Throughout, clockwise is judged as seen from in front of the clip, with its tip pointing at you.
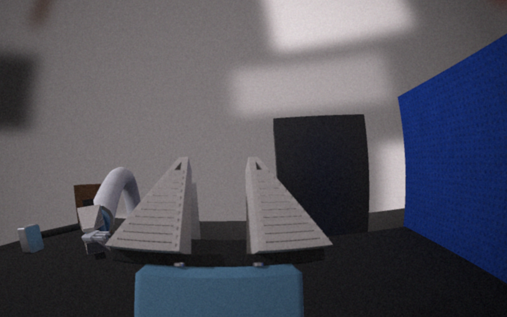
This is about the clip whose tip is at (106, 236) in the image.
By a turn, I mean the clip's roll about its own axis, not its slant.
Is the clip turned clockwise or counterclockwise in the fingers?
Counterclockwise

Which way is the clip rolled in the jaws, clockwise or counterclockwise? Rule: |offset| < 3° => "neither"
Counterclockwise
